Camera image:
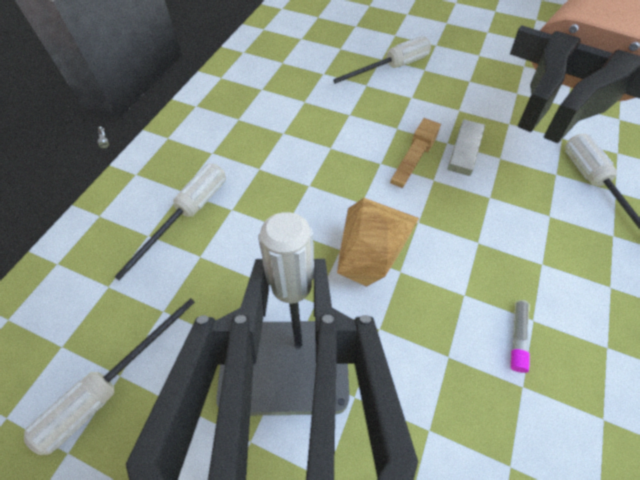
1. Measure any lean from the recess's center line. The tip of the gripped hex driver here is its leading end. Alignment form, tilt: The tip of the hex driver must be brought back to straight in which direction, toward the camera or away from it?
The tip must be brought back 4.3° away from the camera.
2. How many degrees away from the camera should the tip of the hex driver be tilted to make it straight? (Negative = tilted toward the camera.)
4.3°
